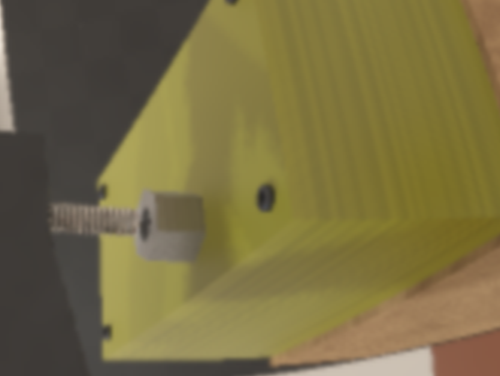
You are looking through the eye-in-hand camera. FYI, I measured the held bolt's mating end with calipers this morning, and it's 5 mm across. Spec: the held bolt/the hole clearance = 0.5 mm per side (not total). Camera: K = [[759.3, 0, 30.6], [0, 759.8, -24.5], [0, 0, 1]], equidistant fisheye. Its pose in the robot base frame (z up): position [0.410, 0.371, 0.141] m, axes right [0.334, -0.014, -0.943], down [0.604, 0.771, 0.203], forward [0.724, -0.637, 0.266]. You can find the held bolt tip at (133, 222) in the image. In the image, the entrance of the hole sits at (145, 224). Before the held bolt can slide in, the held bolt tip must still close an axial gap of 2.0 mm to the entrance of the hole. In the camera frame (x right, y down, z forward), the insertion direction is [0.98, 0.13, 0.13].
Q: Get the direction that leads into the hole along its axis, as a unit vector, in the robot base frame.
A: [0.50, 0.00, -0.87]
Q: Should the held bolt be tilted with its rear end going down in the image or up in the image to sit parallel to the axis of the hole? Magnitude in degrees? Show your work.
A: Leading end at (133, 222)
10 mm back along its center line: (75, 218)
If it were straight, that would be at (75, 219)
The difference has a component of 0.4 px up in the image
At about 6.01 px/mm, that's 0.4 / 6.01 = 0.1 mm
Its rear end leans asin(0.1 / 10) = 1° that way, so its leading end points down in the image
So: down, 1°
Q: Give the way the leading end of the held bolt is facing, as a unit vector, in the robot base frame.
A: [0.50, 0.01, -0.86]
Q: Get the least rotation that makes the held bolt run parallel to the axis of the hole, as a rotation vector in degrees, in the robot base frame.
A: [0, 0, 0]
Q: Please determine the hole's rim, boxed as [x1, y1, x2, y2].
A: [139, 207, 150, 242]
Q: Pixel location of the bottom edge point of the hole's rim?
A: (143, 242)
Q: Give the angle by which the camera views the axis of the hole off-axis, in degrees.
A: 72°
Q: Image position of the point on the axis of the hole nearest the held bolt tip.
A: (133, 224)
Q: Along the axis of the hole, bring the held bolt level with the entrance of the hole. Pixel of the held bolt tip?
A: (145, 223)
